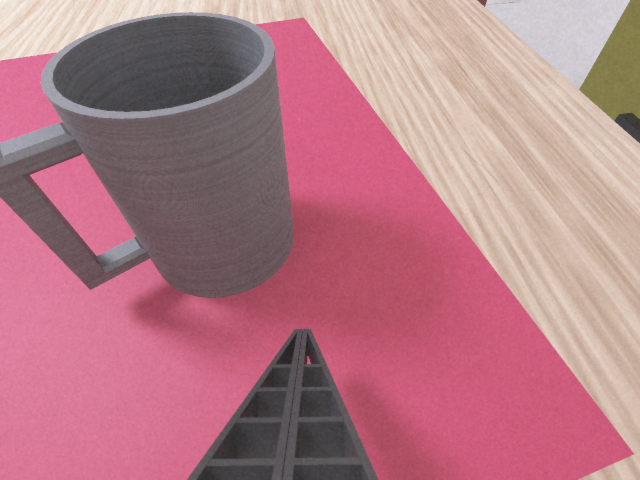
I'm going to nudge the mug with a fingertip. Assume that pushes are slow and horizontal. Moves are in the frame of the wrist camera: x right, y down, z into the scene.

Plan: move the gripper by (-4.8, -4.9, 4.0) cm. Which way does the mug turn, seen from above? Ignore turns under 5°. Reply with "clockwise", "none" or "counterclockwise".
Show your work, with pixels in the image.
The push goes from (302, 340) to (209, 220).
In the image, it goes mostly up.
The center of mass is at (193, 184). Projected to the push's height, it's at (204, 213).
The push's line passes through the center of mass.
Pushing up, through the center of mass, slides it with almost no turn.
Answer: none

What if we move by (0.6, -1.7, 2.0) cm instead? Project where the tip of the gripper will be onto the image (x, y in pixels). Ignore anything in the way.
(319, 290)

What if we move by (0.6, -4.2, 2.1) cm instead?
(317, 233)

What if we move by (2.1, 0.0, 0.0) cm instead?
(356, 340)
